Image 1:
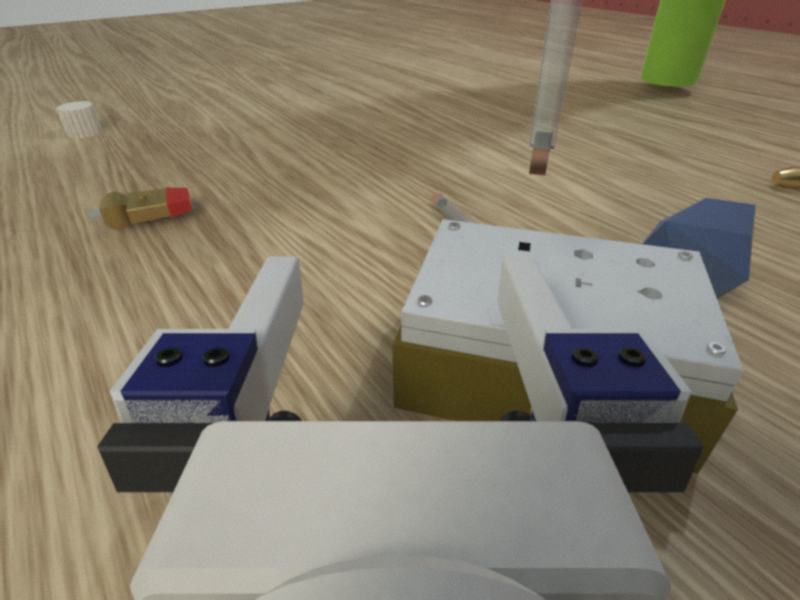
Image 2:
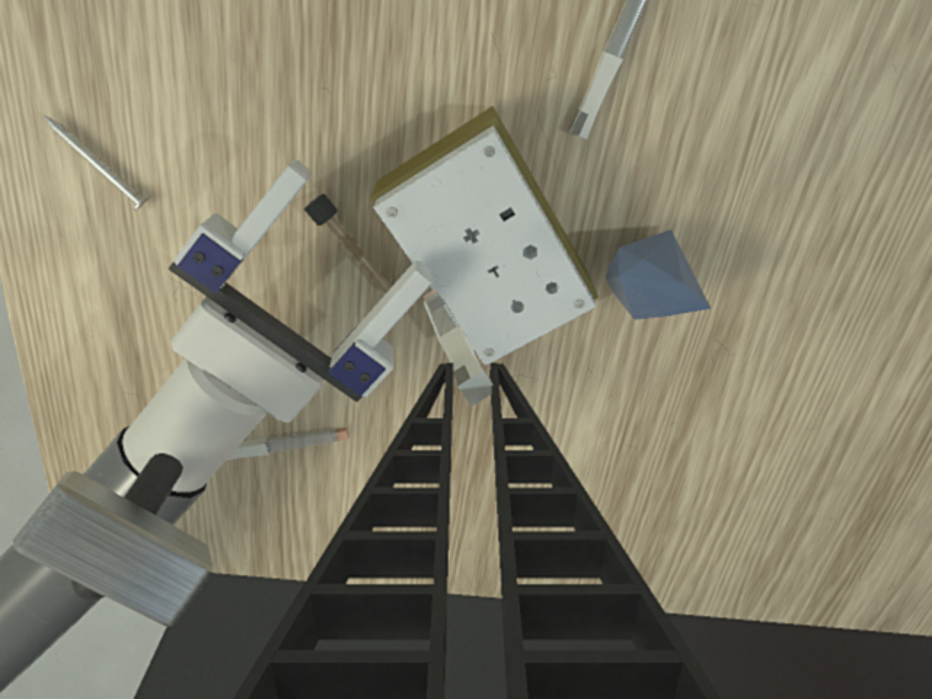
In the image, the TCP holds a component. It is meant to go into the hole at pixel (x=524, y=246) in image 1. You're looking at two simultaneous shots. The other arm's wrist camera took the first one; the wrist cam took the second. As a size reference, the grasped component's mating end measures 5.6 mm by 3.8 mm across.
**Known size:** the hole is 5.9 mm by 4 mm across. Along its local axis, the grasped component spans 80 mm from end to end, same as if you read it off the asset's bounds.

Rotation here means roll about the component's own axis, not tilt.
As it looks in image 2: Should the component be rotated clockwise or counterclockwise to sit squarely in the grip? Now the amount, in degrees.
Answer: Clockwise, 31°
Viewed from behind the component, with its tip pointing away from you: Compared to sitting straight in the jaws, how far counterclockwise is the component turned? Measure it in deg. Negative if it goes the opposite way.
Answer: 31
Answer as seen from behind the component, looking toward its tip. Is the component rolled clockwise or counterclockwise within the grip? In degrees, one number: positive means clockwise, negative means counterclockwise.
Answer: -31
